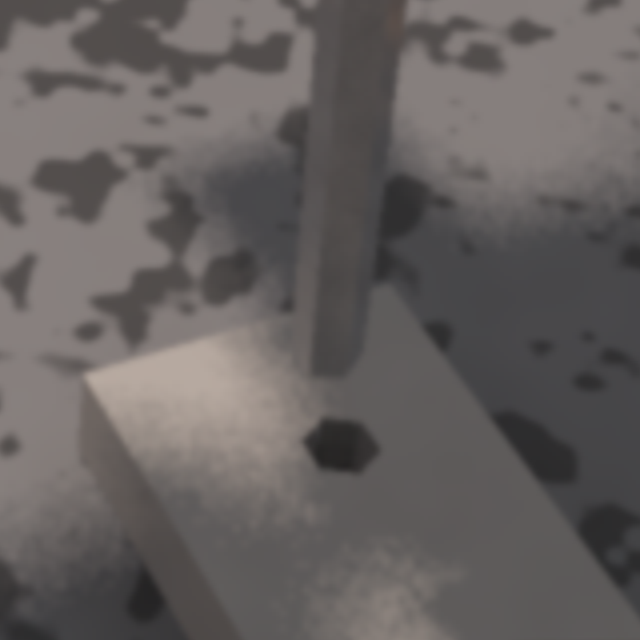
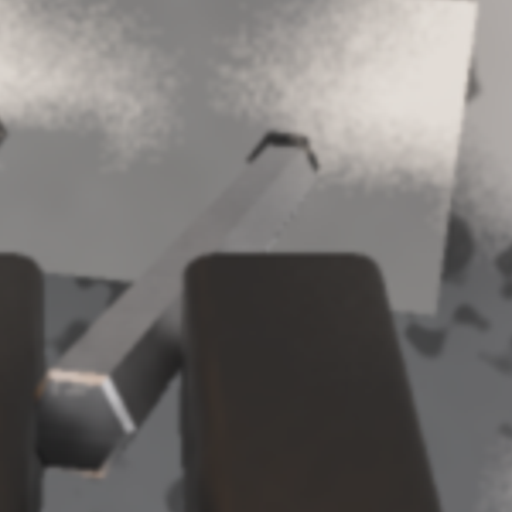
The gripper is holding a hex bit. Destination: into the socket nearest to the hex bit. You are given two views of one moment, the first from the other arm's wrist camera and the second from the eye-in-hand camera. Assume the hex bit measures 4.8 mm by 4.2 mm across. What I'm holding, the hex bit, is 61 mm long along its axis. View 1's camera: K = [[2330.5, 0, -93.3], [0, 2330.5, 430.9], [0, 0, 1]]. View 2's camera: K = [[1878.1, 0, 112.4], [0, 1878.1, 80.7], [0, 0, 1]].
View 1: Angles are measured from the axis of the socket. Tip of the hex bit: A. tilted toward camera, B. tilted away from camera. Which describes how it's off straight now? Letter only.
B
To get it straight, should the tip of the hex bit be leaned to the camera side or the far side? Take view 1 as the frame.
Lean it 11° to the camera side.
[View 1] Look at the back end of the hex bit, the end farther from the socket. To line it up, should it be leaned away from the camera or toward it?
Away
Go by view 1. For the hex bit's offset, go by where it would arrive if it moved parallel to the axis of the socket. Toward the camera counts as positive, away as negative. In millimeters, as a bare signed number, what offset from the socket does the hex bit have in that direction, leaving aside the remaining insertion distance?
1.6
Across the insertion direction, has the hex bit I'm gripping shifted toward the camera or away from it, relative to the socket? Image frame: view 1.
It has shifted toward the camera.
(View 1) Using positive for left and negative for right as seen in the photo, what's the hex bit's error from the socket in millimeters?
+2.2 mm
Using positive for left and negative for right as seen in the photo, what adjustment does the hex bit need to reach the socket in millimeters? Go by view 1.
-2.2 mm
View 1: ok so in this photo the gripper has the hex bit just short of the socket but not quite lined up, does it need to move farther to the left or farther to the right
farther to the right
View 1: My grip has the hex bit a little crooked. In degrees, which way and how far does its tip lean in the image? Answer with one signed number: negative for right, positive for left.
-3°
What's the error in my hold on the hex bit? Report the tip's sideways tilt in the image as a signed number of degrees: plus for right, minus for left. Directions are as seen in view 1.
3°
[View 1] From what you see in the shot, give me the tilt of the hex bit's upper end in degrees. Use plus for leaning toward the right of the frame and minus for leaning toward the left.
-3°
